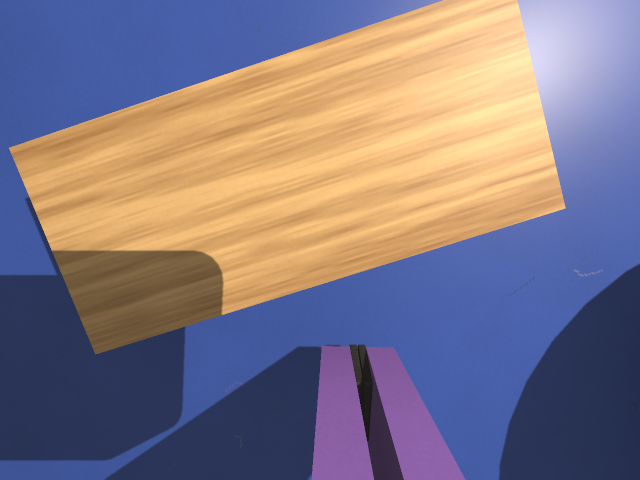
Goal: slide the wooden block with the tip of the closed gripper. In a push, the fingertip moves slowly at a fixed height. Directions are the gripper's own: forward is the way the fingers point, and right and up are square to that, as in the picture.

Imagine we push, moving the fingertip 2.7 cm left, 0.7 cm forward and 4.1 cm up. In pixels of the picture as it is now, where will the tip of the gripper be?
(251, 209)

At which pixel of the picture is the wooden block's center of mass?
(294, 180)

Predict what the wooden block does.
It slides, and turns clockwise by about 25° (seen from above).
